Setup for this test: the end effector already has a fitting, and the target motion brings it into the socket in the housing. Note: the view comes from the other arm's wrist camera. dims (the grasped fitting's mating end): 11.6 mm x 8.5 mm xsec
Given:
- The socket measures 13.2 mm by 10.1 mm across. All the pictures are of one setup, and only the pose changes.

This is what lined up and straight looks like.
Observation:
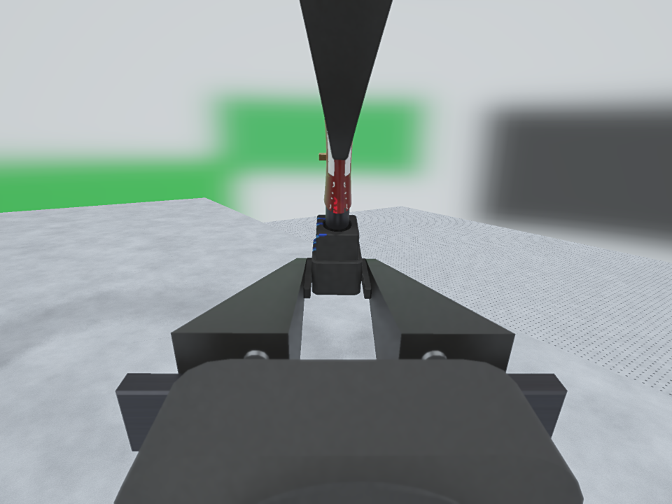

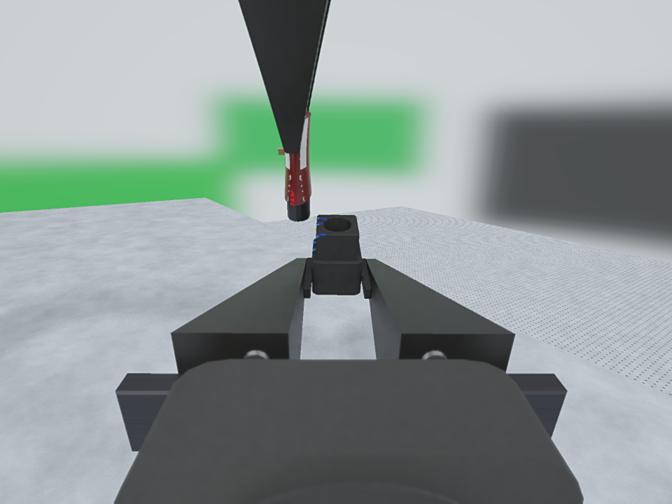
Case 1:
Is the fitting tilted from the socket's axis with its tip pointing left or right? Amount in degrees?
0.0°
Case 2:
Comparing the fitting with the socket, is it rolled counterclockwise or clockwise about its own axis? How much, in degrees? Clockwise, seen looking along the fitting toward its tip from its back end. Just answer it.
0.5° clockwise
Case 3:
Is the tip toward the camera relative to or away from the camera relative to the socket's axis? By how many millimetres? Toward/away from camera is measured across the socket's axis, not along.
7 mm away
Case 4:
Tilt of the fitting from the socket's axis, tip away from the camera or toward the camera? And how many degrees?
0.2° toward
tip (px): (298, 216)
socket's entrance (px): (337, 223)

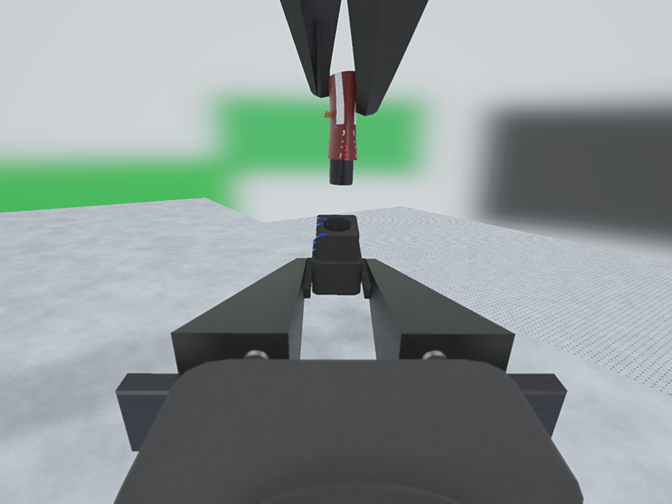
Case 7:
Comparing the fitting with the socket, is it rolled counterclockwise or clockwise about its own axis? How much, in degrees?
9.7° counterclockwise
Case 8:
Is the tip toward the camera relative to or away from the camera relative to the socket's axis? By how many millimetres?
9 mm away
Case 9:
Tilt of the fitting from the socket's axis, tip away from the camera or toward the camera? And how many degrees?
11.5° toward
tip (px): (340, 183)
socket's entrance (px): (337, 223)

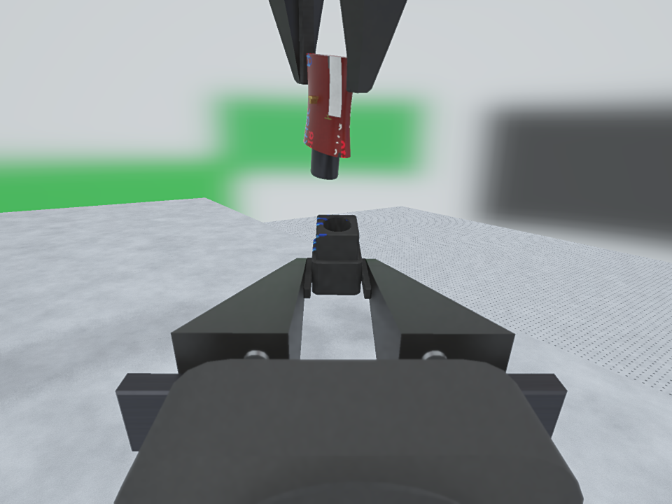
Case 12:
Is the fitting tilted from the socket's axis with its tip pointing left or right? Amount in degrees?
3.0° left
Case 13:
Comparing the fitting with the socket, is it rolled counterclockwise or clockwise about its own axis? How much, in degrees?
30.1° counterclockwise
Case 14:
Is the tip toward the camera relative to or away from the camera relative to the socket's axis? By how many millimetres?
0 mm
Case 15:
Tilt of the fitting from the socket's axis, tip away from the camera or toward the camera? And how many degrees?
0.4° away
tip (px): (324, 174)
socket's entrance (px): (337, 223)

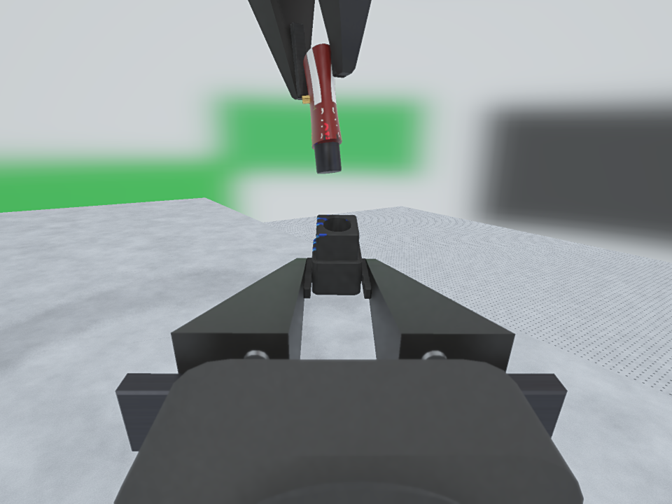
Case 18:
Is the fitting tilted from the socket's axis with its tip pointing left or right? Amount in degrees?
6.5° right
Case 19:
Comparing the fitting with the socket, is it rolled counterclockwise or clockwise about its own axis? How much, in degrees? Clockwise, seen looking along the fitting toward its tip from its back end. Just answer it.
8.0° counterclockwise
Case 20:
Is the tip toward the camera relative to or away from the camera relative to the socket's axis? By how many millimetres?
0 mm
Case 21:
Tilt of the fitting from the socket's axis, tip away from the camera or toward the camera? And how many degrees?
19.7° toward
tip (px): (329, 172)
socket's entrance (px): (337, 223)

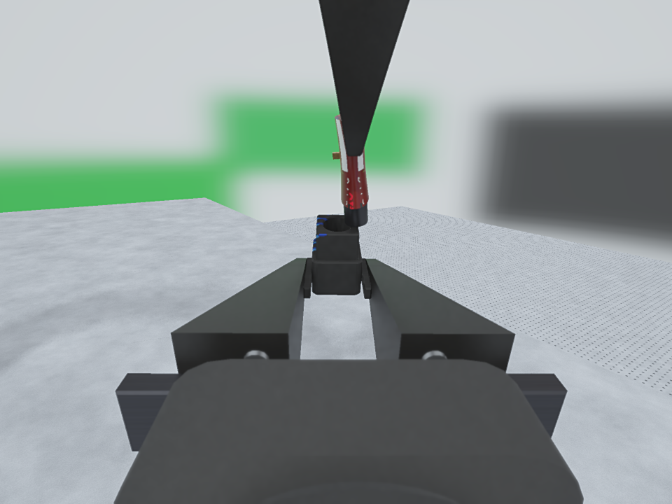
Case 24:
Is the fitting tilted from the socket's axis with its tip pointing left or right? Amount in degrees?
5.9° right
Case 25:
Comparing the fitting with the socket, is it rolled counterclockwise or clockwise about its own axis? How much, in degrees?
3.1° clockwise
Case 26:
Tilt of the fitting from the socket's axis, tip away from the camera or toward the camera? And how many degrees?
3.0° toward
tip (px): (356, 221)
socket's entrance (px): (337, 223)

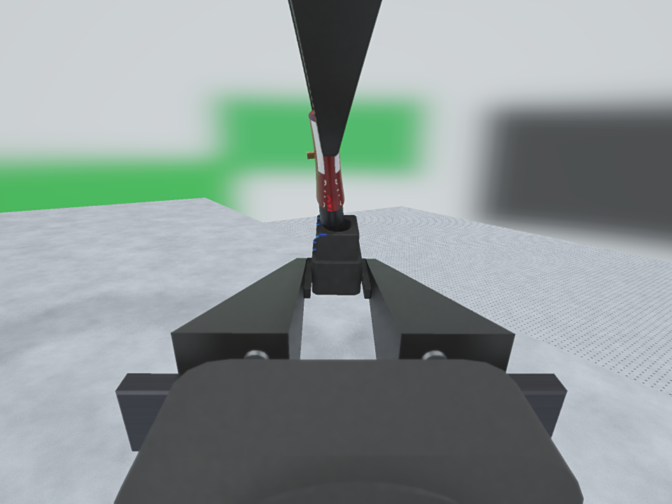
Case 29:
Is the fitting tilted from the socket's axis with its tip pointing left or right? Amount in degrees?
4.8° right
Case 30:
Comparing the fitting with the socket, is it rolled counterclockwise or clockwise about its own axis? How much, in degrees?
4.0° counterclockwise
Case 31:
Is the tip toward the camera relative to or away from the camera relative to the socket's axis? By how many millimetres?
0 mm
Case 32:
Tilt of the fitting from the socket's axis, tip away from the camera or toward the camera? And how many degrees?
2.5° away
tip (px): (332, 219)
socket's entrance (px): (337, 223)

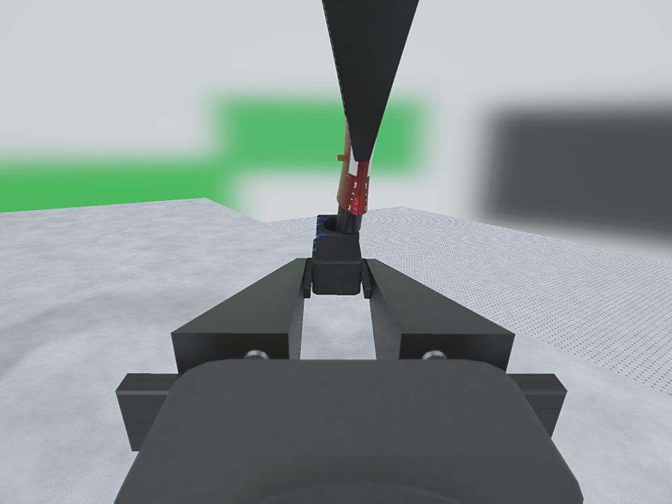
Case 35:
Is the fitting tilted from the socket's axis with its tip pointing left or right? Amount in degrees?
4.9° left
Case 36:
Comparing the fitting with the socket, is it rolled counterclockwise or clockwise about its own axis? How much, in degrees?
6.6° counterclockwise
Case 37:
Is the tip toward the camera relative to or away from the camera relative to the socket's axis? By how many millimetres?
4 mm toward
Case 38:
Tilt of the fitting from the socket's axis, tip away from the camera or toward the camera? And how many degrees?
3.9° toward
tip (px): (348, 227)
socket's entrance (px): (337, 223)
